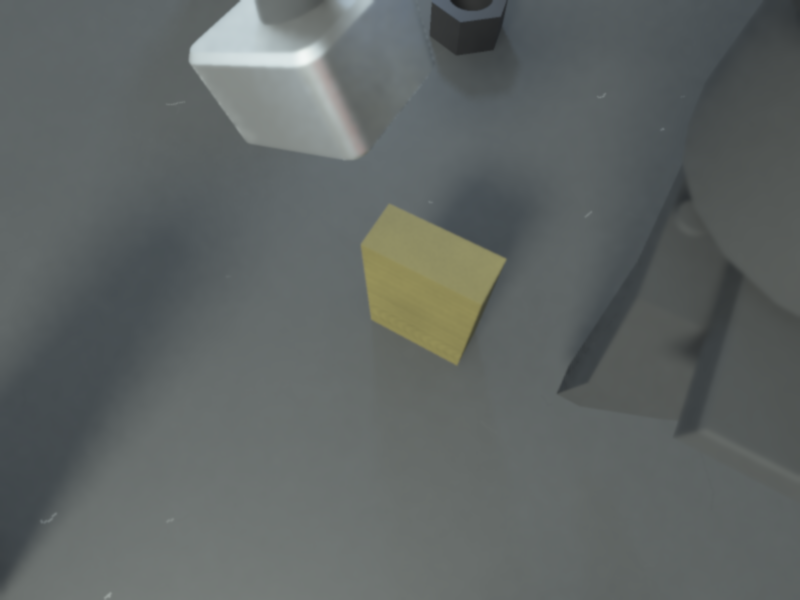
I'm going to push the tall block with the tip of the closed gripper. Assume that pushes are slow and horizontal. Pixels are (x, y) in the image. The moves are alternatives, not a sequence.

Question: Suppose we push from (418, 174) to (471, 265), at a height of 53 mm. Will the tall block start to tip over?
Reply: Yes

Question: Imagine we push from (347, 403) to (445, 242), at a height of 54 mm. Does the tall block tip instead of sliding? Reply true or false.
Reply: true
